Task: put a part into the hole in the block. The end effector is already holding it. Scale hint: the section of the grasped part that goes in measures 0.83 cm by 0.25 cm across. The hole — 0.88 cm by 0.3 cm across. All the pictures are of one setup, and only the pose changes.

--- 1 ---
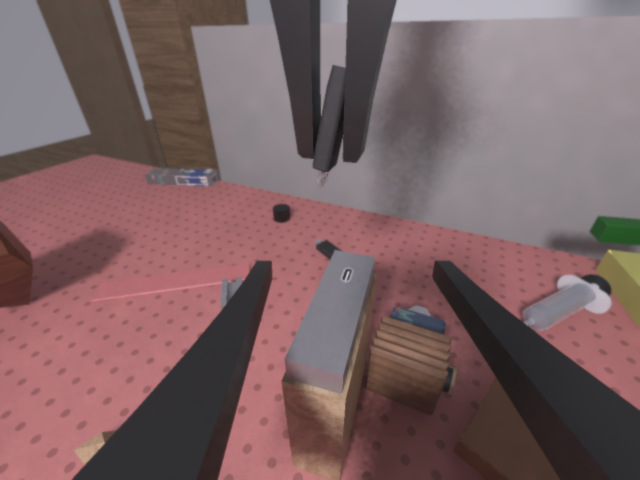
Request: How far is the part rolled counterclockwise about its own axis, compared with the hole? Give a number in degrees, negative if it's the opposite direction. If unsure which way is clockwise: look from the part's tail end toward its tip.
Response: 0

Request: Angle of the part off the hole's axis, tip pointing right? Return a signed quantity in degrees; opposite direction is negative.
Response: -11
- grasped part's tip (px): [321, 184]
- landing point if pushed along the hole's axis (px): [321, 272]

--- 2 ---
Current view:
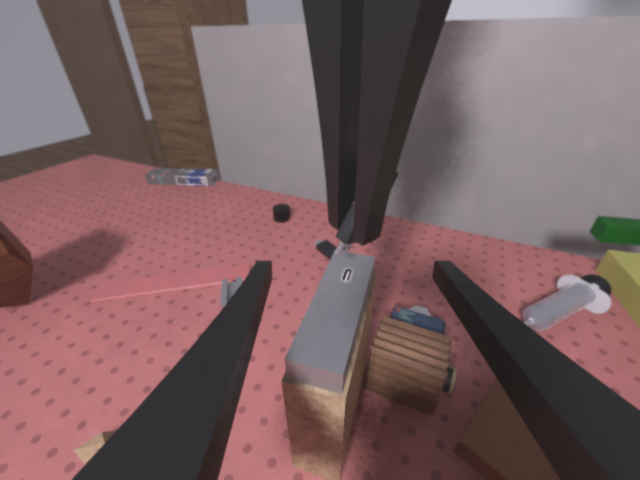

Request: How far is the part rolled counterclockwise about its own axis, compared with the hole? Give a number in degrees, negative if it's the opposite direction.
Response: -25

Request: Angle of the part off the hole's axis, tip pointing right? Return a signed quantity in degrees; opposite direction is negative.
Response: -25
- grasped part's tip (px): [340, 253]
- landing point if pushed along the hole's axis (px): [339, 277]

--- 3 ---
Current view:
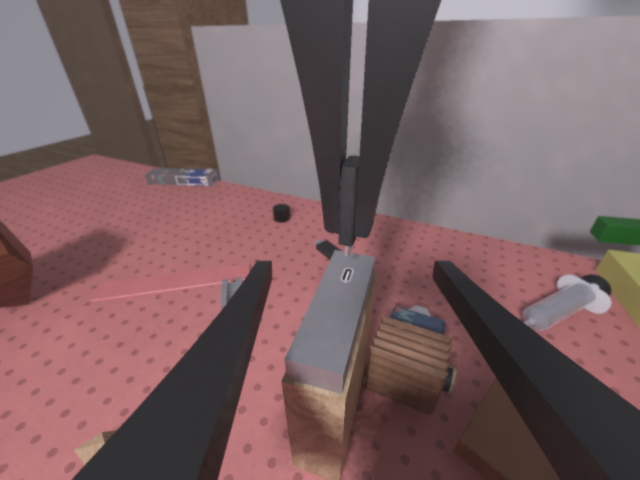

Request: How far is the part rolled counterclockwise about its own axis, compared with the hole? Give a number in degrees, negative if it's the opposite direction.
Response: 0

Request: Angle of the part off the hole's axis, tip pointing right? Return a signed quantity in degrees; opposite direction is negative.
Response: 0
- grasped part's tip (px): [348, 250]
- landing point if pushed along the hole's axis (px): [347, 274]

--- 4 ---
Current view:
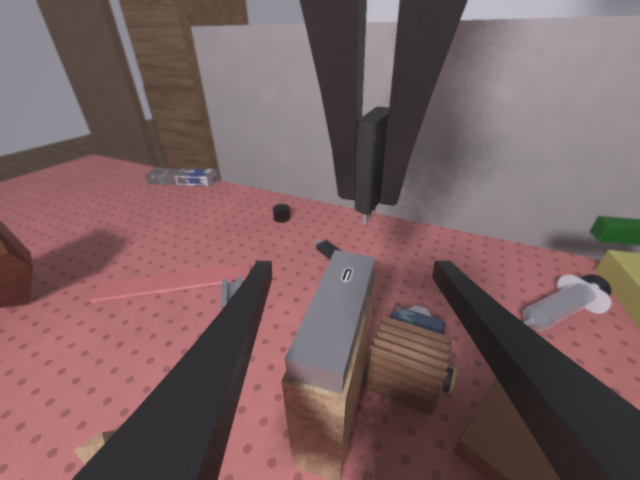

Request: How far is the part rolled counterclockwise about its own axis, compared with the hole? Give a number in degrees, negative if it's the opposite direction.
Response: -17

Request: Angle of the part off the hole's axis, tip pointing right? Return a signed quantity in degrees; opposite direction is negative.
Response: 1
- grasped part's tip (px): [368, 217]
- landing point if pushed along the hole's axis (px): [363, 281]

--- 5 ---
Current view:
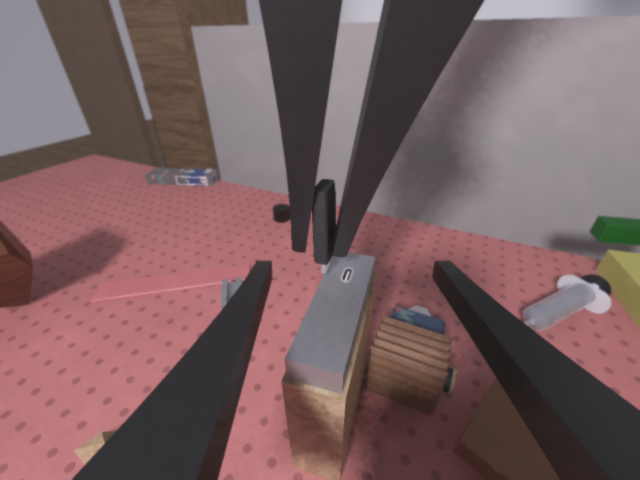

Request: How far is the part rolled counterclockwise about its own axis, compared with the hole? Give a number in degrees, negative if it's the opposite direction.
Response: -1

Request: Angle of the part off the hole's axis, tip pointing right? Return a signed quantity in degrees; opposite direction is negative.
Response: 1
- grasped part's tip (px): [325, 268]
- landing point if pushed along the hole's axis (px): [325, 274]

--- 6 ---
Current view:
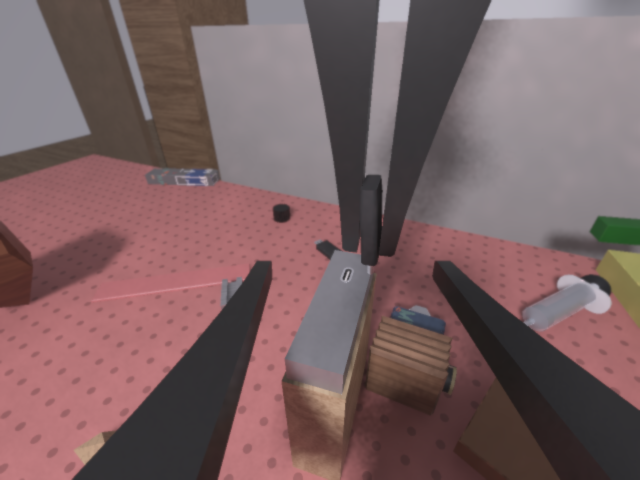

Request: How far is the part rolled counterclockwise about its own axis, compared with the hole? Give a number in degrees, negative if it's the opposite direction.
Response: -1

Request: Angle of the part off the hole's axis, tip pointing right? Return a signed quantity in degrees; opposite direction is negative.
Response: 5
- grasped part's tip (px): [371, 268]
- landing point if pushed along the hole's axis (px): [370, 283]

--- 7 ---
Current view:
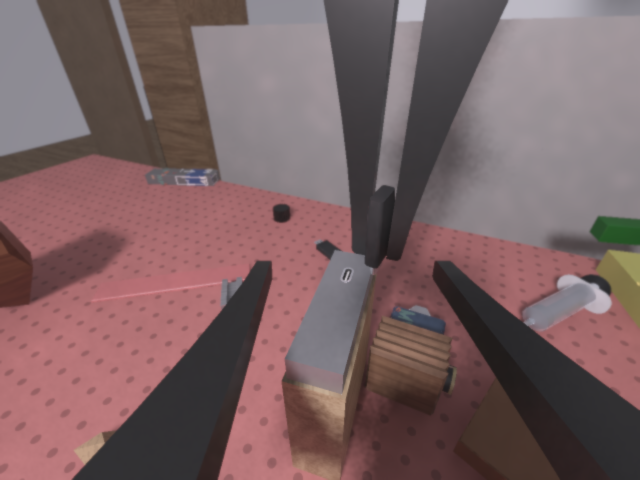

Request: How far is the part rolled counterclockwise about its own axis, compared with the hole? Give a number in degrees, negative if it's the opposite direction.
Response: -16

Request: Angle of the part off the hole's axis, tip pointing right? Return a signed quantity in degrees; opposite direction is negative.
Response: 2
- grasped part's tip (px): [376, 269]
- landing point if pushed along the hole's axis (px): [375, 272]

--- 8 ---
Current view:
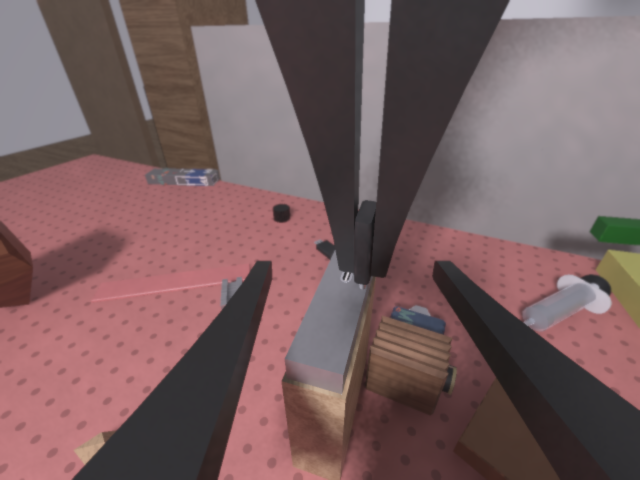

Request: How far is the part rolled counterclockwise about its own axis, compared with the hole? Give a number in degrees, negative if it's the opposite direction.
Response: -1

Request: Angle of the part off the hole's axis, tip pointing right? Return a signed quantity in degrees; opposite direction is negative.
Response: 2
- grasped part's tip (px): [364, 282]
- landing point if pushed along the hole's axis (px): [363, 283]
